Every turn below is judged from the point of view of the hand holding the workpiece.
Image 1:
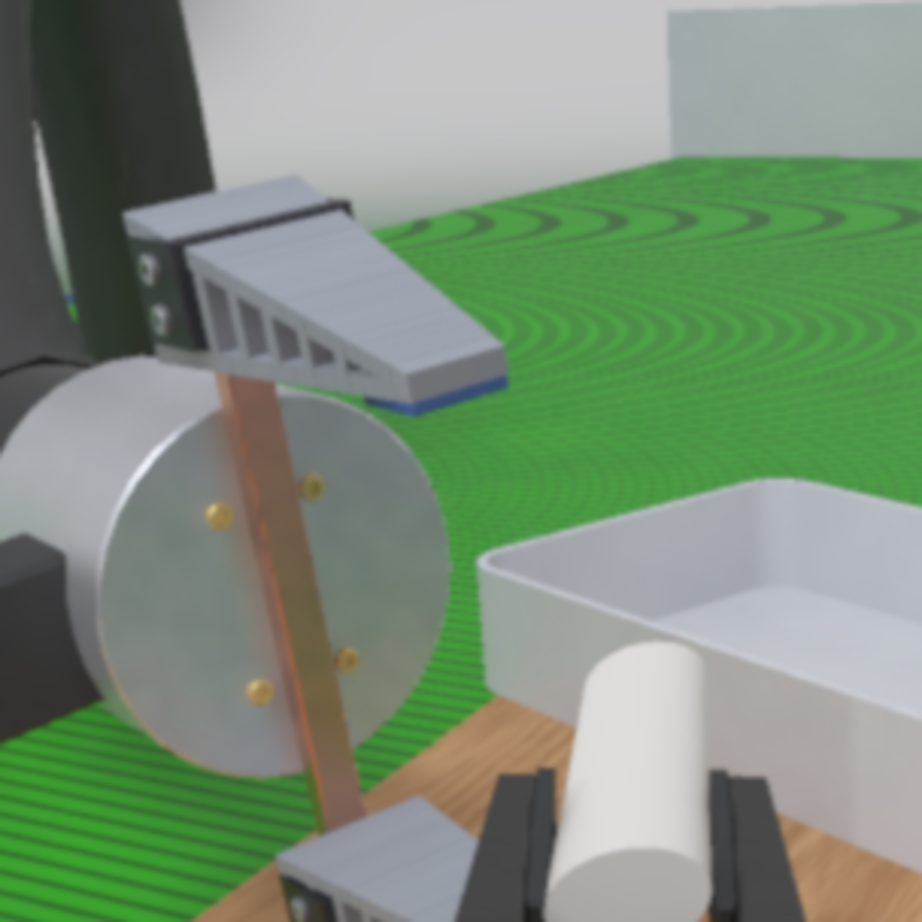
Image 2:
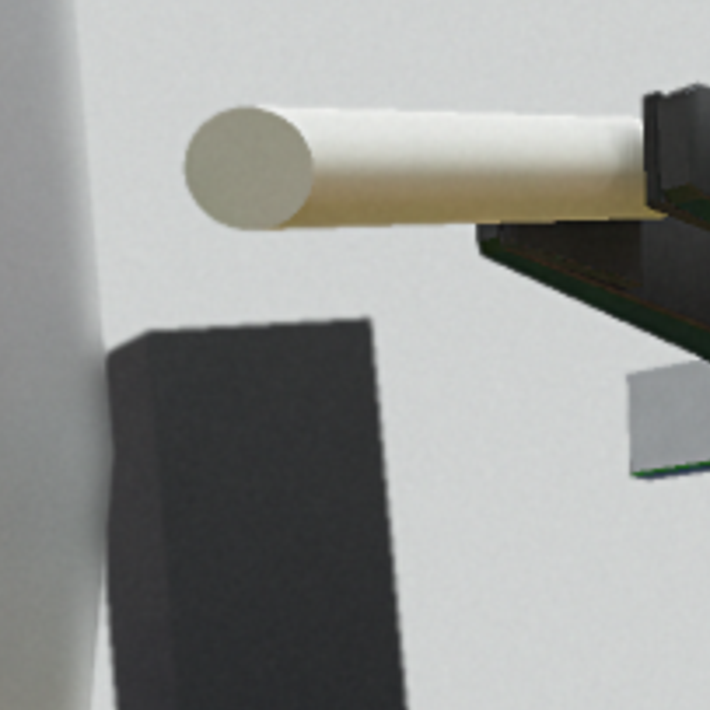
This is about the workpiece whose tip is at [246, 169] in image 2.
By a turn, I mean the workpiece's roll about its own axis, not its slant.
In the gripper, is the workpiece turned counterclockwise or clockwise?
counterclockwise

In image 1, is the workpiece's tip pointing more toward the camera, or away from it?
away
